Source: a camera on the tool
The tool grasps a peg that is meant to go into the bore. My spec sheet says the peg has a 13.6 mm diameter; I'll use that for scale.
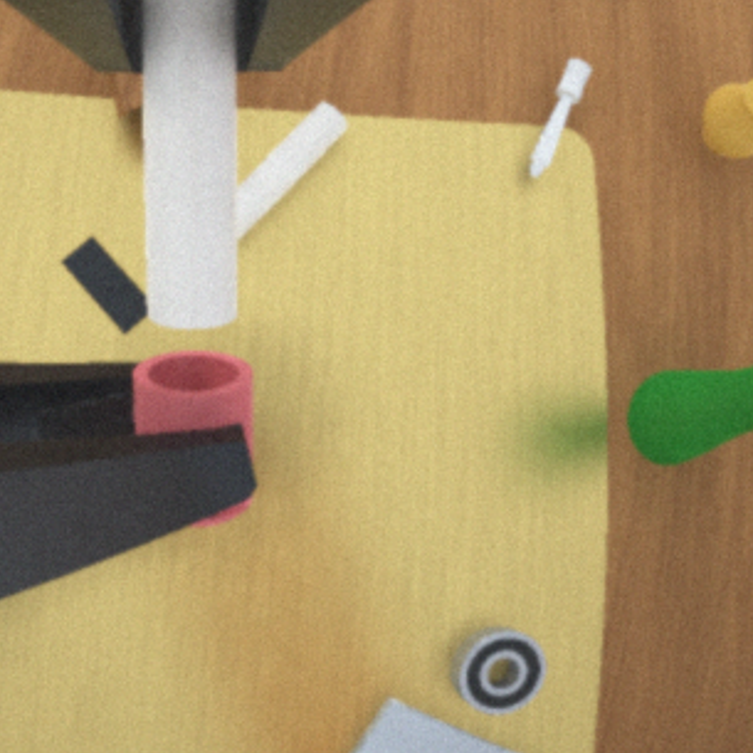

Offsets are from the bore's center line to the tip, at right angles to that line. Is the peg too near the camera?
Yes
